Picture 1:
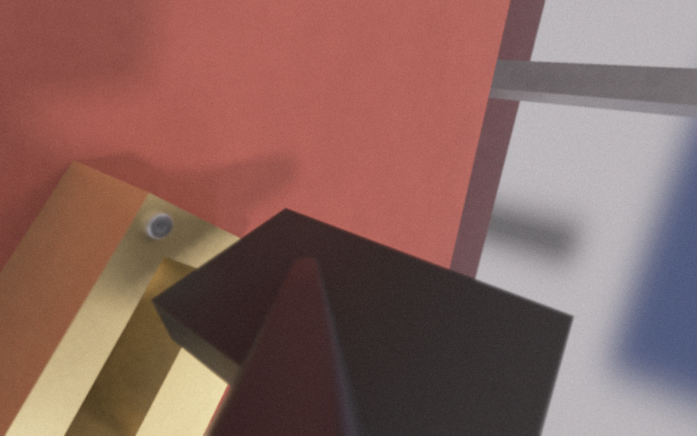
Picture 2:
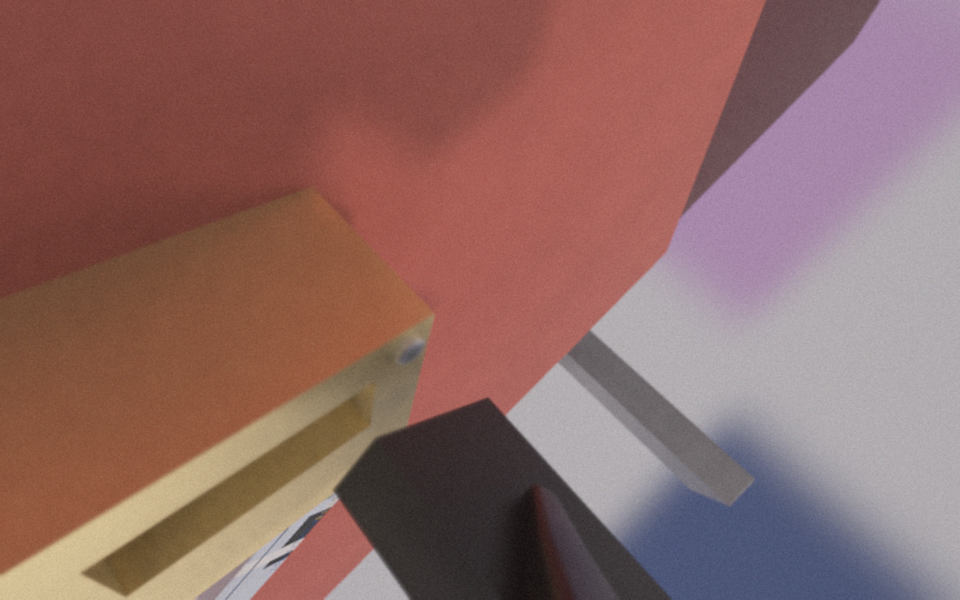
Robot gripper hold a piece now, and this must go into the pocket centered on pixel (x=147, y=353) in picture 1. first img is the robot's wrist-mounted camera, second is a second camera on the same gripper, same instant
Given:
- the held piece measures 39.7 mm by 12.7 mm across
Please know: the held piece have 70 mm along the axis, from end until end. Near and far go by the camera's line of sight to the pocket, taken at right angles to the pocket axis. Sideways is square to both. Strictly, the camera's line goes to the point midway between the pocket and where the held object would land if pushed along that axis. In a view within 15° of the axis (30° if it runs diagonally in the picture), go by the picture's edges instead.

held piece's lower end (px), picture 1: [234, 266]
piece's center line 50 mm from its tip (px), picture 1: [416, 365]
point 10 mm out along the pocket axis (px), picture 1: [171, 372]
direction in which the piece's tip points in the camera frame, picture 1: [-0.81, -0.29, 0.51]
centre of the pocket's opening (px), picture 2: [259, 482]
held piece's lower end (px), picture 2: [423, 435]
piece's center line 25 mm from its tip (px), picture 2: [512, 544]
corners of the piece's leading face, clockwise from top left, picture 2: [375, 437], [488, 396], [454, 434], [332, 490]
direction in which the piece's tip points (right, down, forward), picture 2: [-0.66, -0.67, 0.34]
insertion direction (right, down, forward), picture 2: [-0.68, -0.66, 0.34]
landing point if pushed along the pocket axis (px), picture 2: [390, 397]
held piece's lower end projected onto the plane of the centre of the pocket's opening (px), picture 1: [209, 254]
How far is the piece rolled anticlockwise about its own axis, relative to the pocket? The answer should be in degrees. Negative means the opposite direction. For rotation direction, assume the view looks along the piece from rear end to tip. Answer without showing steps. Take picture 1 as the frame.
-36
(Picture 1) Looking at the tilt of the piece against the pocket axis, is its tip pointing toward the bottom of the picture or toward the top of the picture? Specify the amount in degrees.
up, 1°
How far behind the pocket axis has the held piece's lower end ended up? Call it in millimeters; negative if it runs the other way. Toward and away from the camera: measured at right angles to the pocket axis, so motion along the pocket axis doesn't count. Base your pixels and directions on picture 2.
8.4
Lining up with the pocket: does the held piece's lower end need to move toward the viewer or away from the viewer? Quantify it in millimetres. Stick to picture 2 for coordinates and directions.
toward, 8.4 mm
